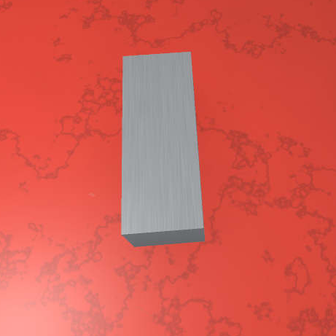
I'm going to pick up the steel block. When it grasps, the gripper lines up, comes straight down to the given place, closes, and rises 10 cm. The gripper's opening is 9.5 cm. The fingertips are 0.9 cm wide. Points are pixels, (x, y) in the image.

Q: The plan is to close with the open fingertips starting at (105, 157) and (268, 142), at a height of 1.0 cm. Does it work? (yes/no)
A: yes
